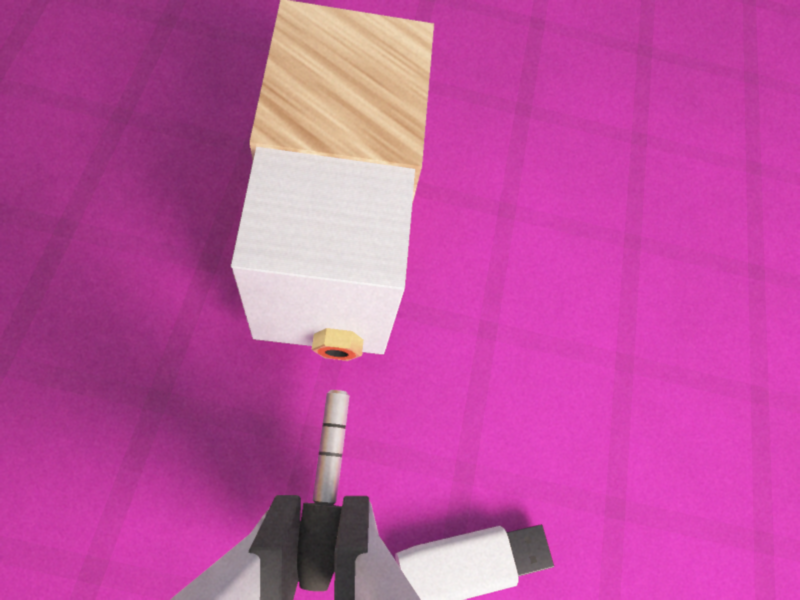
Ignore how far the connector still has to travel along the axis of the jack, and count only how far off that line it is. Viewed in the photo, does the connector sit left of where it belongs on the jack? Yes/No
No

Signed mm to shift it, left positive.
1.8 mm

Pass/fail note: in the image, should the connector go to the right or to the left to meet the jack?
To the left

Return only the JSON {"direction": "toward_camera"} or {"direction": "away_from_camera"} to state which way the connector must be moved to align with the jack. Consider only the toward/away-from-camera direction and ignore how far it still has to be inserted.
{"direction": "away_from_camera"}

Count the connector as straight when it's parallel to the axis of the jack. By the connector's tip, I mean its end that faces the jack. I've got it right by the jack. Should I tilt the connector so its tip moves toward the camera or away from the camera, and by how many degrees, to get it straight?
Tip away from the camera, 7.7°
